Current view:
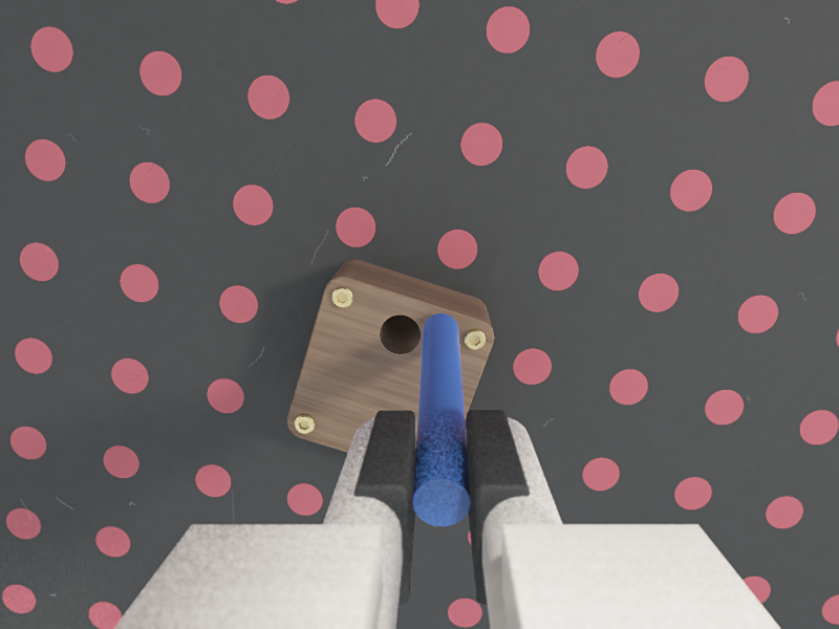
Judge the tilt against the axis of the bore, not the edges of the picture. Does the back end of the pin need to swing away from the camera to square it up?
No
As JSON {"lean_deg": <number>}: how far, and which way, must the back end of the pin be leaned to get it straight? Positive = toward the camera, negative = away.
{"lean_deg": 7}
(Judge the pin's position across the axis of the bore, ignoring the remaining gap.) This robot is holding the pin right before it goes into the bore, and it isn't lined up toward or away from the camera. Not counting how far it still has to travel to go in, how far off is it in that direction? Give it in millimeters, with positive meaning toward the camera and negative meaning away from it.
+3.4 mm
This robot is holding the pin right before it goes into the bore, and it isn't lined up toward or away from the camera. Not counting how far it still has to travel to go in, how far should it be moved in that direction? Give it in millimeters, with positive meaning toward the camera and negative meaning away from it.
-3.4 mm
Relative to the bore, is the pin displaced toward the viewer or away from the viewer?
Toward the viewer
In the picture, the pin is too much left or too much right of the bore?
Too much right
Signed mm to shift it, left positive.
11.2 mm
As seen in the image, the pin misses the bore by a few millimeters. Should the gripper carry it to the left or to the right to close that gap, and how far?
To the left, 11.2 mm
